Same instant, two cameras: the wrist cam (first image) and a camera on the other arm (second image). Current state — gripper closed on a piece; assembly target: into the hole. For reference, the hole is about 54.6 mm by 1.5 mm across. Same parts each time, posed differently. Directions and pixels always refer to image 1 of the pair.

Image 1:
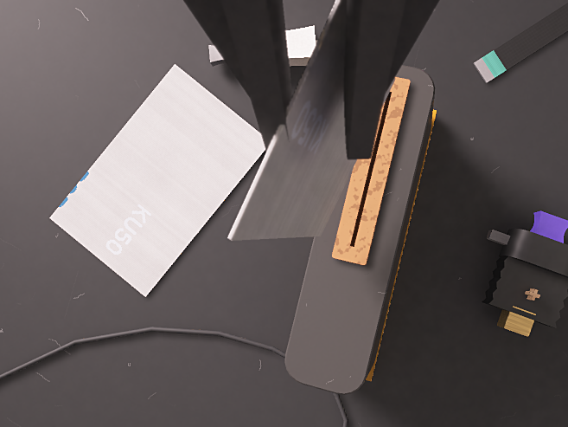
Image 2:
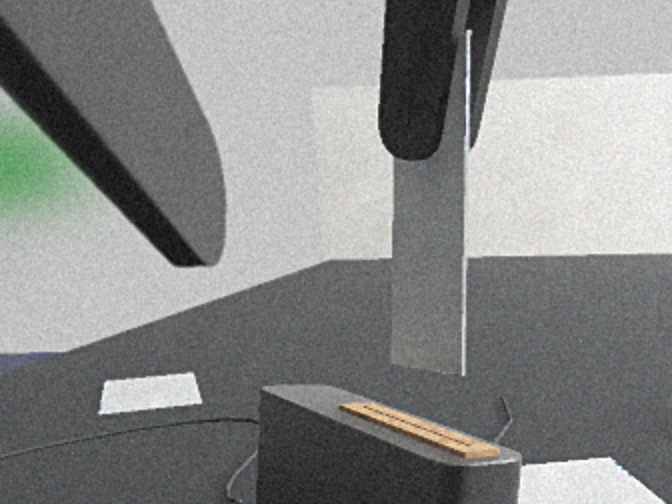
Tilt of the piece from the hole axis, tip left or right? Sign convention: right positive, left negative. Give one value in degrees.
1

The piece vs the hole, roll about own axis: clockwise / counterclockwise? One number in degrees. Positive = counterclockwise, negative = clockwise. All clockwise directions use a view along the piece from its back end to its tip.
-13

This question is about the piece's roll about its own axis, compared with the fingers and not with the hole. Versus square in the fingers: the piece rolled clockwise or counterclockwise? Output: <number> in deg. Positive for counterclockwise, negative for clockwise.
-28

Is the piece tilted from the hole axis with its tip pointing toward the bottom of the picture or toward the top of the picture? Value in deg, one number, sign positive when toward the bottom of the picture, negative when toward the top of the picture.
-6

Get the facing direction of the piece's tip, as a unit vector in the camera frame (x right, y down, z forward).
[0.17, -0.05, 0.98]

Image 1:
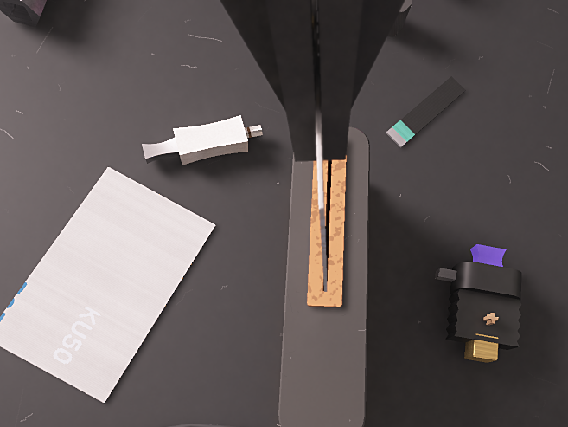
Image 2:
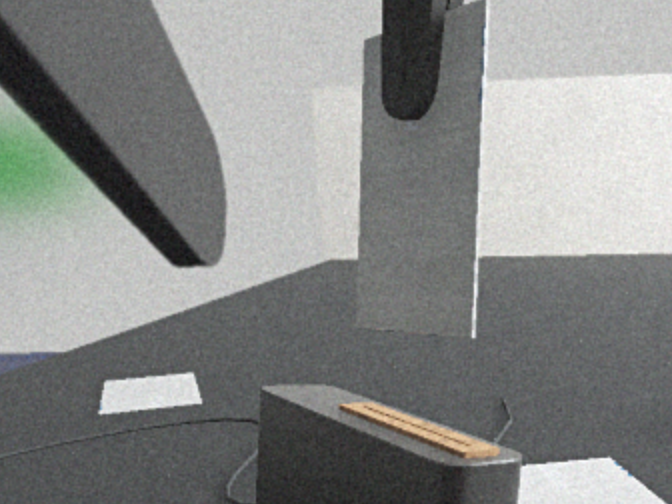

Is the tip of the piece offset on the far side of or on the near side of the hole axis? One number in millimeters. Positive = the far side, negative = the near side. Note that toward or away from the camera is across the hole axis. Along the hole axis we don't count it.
-5.9

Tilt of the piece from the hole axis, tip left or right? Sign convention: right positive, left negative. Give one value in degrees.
0

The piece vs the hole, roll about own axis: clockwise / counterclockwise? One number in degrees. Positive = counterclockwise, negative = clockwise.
4

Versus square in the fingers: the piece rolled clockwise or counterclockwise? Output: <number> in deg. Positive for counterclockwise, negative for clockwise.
0

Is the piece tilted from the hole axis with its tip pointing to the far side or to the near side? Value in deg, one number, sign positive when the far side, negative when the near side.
4

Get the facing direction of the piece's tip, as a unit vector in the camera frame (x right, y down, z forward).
[0.00, 0.21, 0.98]

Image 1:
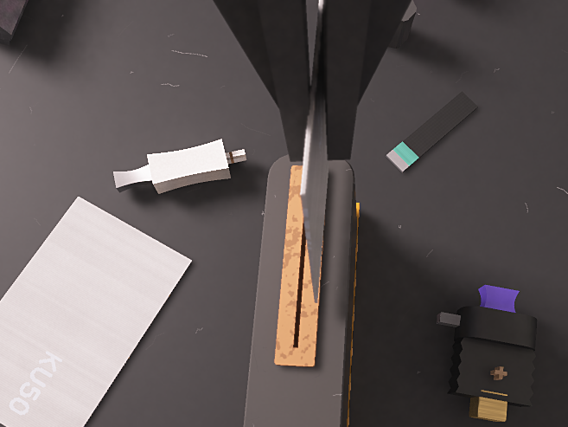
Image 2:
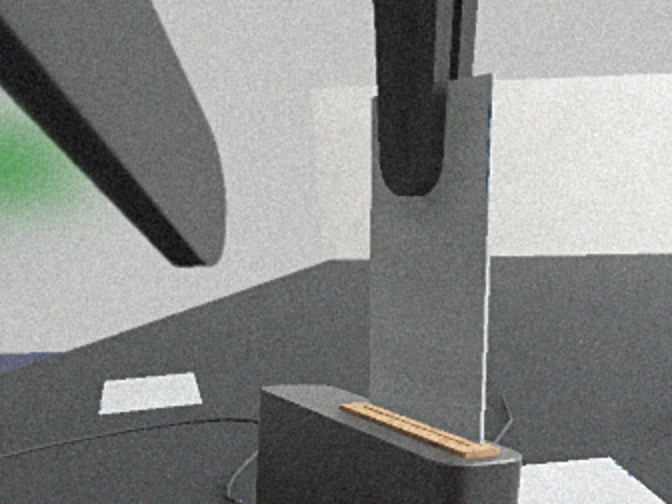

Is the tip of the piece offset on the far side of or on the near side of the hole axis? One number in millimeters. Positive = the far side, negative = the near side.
10.2

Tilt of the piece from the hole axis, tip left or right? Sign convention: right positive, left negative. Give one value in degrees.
-3

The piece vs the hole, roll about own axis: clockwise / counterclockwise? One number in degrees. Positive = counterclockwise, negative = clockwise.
-1

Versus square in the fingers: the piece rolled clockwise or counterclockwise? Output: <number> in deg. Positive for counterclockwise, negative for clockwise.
-7

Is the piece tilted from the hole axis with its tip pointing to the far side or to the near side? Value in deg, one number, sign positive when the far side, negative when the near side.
1

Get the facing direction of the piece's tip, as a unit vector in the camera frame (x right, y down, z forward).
[0.00, 0.27, 0.96]

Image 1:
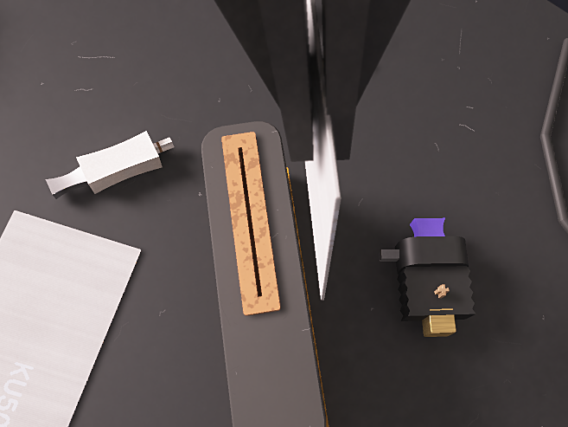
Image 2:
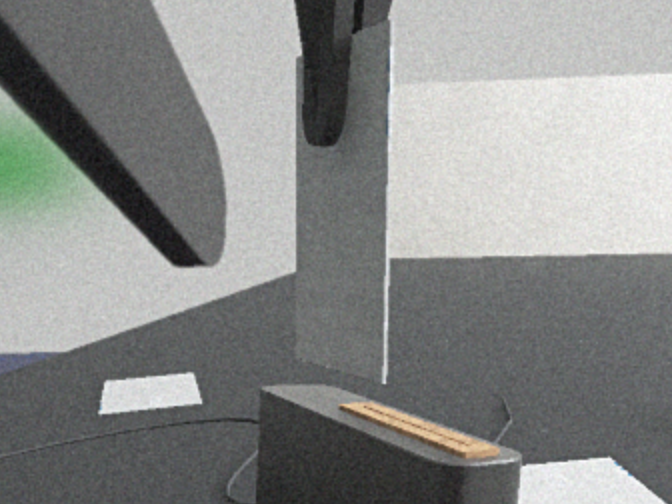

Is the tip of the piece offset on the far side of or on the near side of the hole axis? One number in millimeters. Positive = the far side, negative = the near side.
-9.6

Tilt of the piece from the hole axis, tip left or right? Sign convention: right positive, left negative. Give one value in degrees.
-2

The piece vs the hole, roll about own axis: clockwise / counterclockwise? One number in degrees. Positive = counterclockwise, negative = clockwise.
-3

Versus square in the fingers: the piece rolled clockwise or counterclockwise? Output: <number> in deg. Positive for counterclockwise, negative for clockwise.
5

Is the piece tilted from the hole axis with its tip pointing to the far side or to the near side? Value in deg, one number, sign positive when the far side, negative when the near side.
1

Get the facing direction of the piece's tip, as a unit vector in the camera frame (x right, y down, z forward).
[-0.04, 0.25, 0.97]

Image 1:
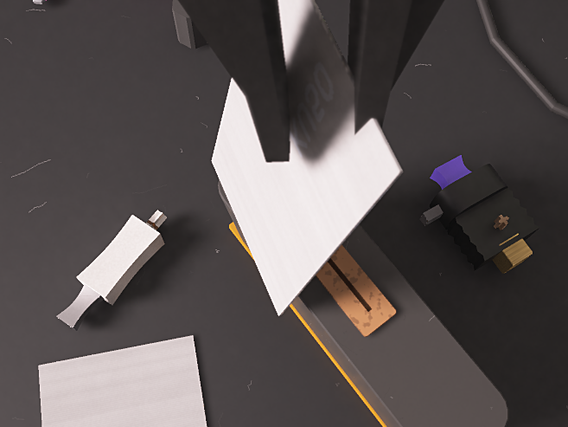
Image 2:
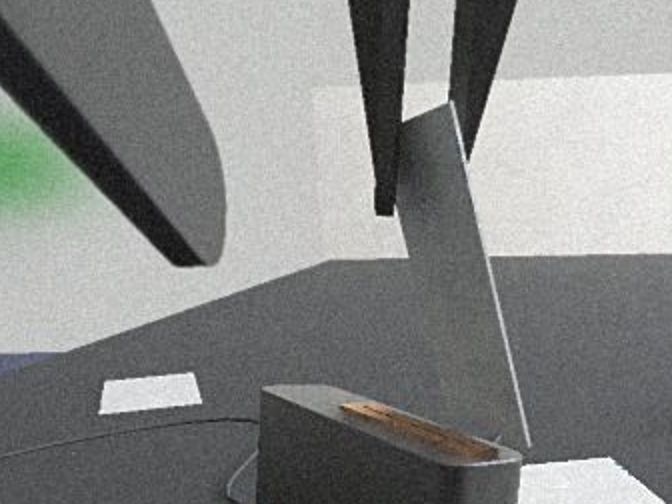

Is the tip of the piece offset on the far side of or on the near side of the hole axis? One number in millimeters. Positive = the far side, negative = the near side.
7.3

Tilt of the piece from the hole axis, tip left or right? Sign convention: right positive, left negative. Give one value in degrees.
-19

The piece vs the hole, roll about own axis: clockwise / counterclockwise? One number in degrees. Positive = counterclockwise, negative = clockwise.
-13

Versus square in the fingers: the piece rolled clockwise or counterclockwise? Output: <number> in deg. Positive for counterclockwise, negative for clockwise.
23

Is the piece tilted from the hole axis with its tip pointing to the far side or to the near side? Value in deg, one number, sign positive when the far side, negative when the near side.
-1

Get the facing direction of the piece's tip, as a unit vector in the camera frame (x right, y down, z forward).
[-0.31, 0.36, 0.88]

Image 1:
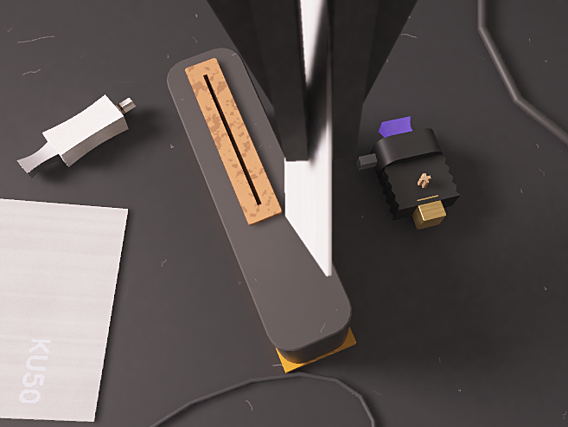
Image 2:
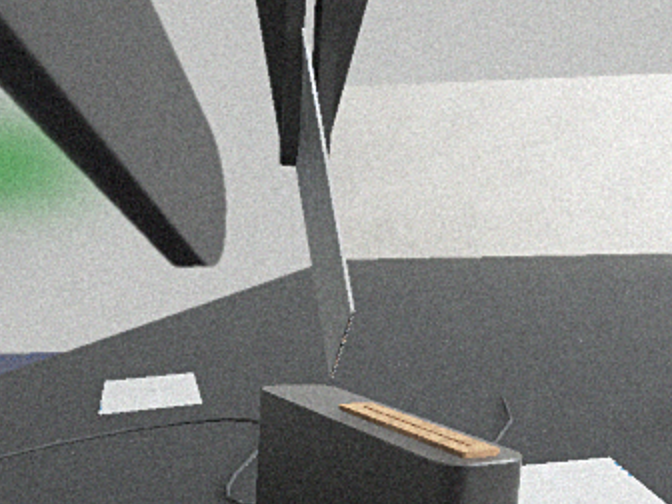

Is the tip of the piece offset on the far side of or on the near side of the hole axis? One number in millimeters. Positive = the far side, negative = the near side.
-12.9

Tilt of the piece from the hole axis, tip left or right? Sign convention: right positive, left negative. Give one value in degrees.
-2

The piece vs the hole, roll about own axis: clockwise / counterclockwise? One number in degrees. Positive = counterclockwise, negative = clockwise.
-21

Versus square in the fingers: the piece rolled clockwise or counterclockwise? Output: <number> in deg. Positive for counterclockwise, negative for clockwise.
-2

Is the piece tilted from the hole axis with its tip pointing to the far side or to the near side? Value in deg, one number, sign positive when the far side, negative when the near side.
29

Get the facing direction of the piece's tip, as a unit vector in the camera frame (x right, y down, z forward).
[-0.16, -0.20, 0.97]
